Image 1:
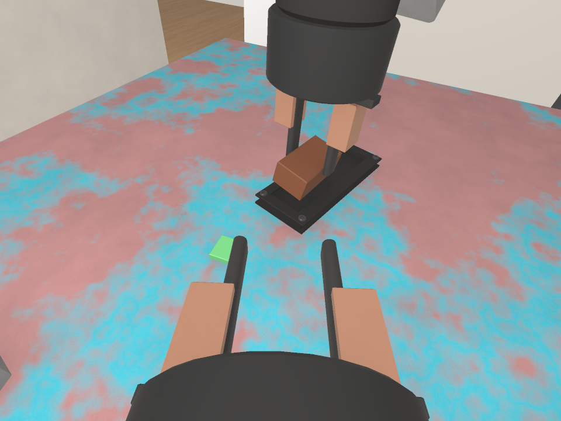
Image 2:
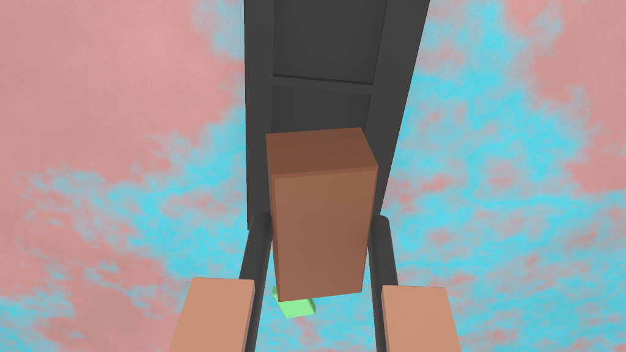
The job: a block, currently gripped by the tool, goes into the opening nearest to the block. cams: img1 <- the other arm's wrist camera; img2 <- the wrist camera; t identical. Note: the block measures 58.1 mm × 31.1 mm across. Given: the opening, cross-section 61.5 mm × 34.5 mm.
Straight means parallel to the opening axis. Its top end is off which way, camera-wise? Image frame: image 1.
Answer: Toward the camera.

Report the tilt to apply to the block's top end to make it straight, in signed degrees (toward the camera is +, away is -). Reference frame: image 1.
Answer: -6°

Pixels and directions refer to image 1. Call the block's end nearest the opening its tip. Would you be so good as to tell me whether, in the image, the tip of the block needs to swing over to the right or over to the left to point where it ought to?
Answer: It needs to swing 9° over to the right.

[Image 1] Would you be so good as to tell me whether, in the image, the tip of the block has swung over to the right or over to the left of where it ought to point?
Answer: It has swung 9° over to the left.

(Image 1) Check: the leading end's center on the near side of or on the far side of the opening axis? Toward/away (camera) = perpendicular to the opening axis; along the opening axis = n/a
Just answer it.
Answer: near side

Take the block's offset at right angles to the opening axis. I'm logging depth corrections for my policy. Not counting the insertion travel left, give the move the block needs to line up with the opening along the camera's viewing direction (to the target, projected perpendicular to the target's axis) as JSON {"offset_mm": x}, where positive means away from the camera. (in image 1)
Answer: {"offset_mm": 3.3}

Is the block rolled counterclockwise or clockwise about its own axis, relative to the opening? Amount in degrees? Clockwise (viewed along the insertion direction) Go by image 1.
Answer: counterclockwise, 4°

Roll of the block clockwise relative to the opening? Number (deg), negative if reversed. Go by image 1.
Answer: -4

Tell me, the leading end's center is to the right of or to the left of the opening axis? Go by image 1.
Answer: left

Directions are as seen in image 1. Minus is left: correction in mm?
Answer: 2.0 mm
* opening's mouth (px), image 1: (304, 187)
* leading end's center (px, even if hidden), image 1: (304, 175)
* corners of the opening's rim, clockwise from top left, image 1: (270, 193), (309, 166), (336, 181), (298, 212)
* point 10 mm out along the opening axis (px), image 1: (305, 179)
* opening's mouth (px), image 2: (314, 161)
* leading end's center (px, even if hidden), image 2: (312, 197)
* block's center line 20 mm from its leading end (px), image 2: (321, 236)
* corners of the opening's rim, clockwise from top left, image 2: (272, 85), (371, 94), (348, 222), (269, 215)
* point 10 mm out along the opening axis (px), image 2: (313, 177)
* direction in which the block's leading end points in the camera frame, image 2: [-0.15, -0.61, 0.78]
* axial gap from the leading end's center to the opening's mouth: 17.0 mm
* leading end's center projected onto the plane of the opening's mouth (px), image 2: (313, 169)
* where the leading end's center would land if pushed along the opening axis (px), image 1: (302, 189)
